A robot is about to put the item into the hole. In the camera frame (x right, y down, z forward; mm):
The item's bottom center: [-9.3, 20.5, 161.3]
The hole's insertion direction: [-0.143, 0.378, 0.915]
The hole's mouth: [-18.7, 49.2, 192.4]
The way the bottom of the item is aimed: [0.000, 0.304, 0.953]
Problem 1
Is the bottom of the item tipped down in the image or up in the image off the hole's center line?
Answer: Up
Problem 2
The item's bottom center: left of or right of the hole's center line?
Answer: Right
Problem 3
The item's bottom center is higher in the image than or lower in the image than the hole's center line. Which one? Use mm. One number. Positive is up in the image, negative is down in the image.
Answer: +15
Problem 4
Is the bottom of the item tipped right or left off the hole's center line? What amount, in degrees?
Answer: Right, 8 degrees
